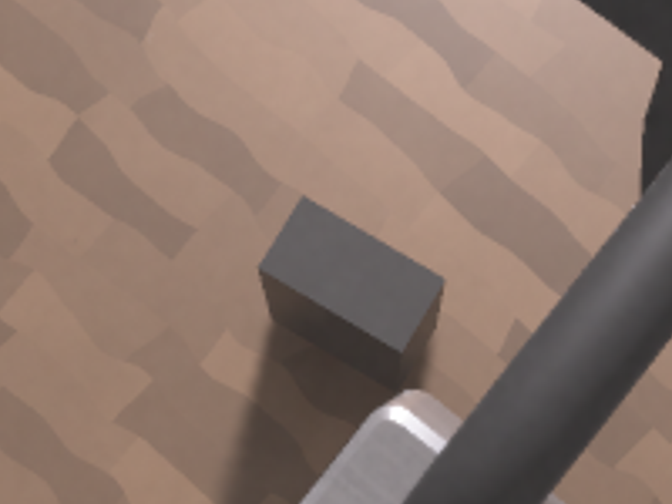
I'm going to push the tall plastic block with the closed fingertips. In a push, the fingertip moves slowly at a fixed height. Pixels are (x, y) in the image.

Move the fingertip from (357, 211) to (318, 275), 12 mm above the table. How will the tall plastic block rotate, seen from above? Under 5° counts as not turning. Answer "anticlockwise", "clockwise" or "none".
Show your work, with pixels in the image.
In the image, it goes mostly down.
The center of mass is at (352, 300). Projected to the push's height, it's at (353, 317).
The push's line passes left of the center of mass.
Pushing down, left of the center of mass, turns it counterclockwise.
Answer: anticlockwise
